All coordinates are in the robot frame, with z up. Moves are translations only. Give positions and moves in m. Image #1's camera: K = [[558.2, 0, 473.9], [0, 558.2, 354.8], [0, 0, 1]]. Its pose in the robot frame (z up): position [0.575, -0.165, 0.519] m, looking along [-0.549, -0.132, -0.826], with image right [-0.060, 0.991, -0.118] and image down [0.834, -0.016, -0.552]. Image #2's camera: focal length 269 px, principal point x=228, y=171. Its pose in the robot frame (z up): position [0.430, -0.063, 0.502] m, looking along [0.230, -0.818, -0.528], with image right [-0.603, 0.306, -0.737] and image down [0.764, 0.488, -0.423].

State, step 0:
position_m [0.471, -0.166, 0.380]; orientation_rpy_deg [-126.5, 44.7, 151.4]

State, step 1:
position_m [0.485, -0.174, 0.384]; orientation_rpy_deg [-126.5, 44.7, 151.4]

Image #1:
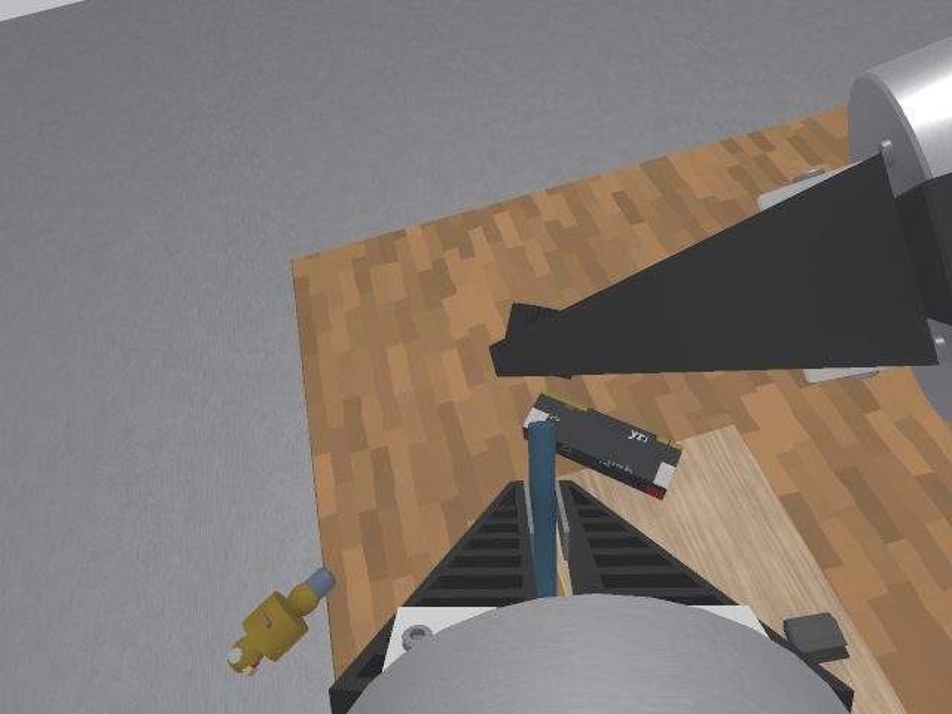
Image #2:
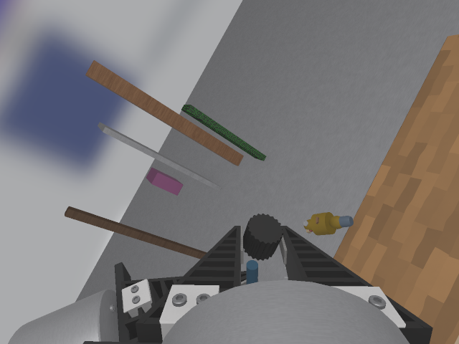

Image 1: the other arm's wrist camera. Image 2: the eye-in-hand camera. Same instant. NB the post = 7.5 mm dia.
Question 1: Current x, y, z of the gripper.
[0.485, -0.174, 0.384]

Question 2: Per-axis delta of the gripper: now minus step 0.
[0.014, -0.008, 0.004]
